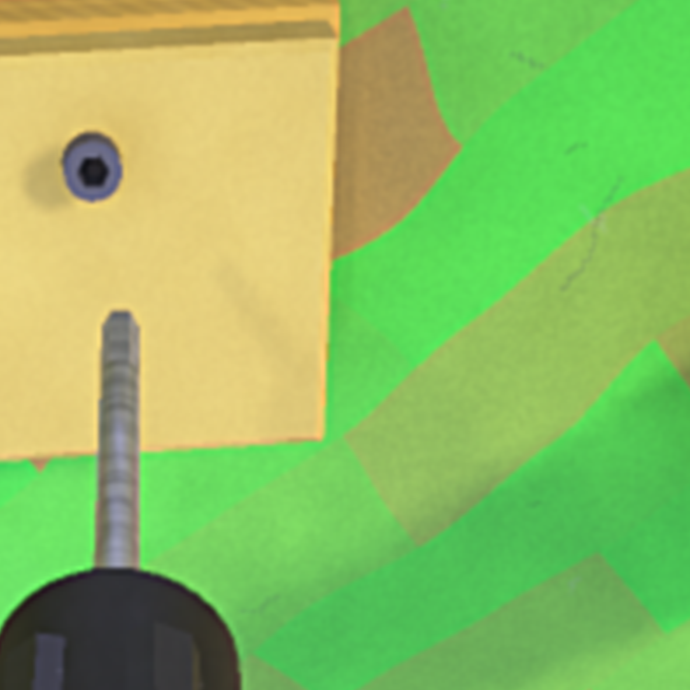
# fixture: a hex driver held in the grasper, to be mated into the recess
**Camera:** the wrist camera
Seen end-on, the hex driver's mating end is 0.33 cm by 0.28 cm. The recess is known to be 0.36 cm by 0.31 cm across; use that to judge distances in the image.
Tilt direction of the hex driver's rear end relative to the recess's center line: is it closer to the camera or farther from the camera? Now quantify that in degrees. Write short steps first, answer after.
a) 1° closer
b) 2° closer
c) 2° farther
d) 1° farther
If it were straight, the hex driver would be seen about 22° from end-on
It's seen about 24° from end-on
Its rear end leans 24 - 22 = 2° farther from the camera, so its tip points closer to the camera
Answer: c
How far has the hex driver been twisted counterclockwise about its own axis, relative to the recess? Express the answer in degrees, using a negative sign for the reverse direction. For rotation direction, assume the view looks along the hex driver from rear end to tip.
-2
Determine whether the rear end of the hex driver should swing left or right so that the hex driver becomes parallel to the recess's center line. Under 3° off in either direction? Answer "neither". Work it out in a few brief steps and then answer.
Tip at (120, 325)
30 mm back along its center line: (117, 500)
If it were straight, that would be at (147, 482)
The difference has a component of 33.1 px left
At about 13.63 px/mm, that's 33.1 / 13.63 = 2.4 mm
Its rear end leans asin(2.4 / 30) = 5° that way, so its tip points right
Answer: right
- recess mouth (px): (93, 172)
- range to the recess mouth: 20.7 cm
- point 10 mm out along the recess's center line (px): (98, 204)
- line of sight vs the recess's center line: 18°
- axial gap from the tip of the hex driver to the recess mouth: 42.4 mm
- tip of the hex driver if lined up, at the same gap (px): (120, 330)
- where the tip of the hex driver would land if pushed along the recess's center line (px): (93, 168)
